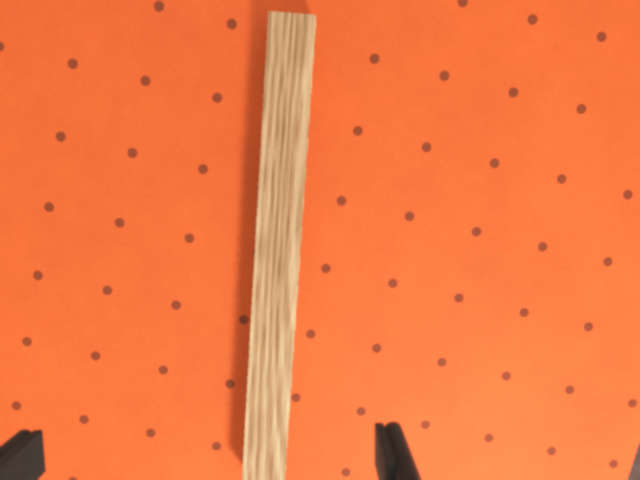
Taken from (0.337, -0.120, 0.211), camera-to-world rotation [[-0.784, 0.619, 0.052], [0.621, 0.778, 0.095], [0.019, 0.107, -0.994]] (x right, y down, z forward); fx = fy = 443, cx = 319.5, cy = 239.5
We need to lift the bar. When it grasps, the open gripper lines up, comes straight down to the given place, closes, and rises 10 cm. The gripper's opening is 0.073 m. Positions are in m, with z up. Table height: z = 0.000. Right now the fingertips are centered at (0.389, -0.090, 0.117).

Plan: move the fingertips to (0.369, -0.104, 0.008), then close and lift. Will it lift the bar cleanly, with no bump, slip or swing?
Yes.

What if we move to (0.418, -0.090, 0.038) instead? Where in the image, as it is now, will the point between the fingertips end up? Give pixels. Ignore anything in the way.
(200, 376)

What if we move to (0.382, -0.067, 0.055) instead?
(304, 382)

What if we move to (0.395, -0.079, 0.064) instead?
(252, 392)

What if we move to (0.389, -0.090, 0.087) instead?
(234, 386)

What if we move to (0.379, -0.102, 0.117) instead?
(211, 378)
